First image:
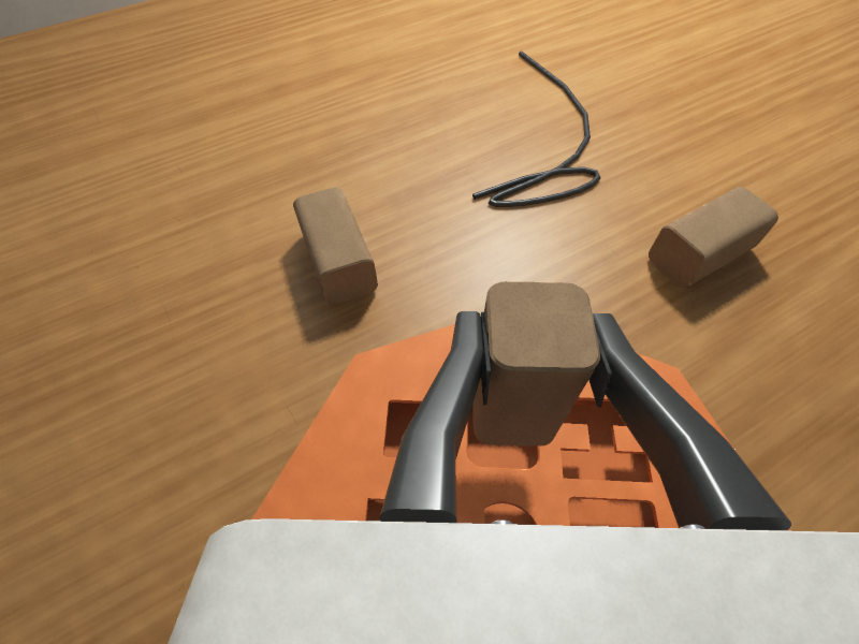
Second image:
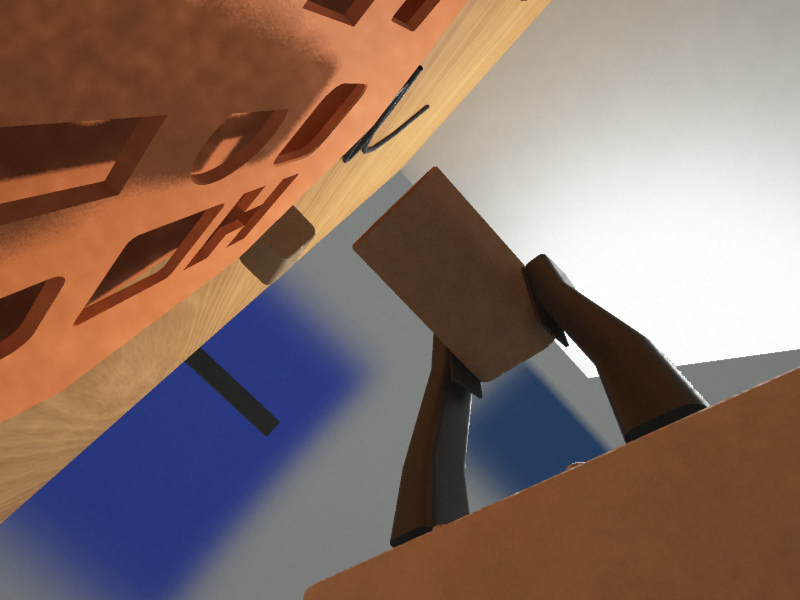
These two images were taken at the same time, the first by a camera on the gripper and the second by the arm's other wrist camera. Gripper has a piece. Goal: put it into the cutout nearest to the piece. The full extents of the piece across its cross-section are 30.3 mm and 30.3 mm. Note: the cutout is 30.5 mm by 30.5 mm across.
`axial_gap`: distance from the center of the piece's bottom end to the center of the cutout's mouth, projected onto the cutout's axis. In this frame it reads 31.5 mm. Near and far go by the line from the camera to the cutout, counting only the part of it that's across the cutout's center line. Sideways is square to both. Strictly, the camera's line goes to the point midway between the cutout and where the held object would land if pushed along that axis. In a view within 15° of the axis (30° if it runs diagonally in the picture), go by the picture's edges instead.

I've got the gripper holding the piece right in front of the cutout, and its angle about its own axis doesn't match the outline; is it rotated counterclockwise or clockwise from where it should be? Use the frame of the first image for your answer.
It's rotated 2° counterclockwise from where it should be.
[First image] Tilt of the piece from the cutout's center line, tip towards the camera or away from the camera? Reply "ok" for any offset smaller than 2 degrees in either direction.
ok
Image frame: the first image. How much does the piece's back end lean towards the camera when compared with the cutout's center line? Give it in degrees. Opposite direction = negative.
-1
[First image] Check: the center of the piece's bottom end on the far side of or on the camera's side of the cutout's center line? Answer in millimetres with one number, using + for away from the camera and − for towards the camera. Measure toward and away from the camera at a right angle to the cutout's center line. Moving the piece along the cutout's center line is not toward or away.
-1.3
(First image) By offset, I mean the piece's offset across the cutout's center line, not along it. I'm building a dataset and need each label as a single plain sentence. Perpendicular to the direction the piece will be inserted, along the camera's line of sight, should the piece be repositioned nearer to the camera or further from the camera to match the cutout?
It should be repositioned further from the camera.
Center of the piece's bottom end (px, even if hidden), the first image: (512, 408)
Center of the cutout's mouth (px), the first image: (502, 432)
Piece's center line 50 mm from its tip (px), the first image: (535, 339)
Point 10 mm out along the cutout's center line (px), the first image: (505, 424)
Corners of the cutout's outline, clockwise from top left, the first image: (468, 398), (535, 401), (539, 469), (467, 465)
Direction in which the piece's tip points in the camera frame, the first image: [0.00, 0.55, 0.83]
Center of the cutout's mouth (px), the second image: (321, 125)
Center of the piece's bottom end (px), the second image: (393, 204)
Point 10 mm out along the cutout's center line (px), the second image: (345, 150)
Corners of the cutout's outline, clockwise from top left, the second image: (335, 84), (370, 85), (312, 155), (267, 168)
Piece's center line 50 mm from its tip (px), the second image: (500, 320)
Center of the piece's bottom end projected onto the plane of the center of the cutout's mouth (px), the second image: (320, 125)
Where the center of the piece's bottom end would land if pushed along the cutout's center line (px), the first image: (502, 435)
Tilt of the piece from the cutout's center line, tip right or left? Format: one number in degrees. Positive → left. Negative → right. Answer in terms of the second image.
0
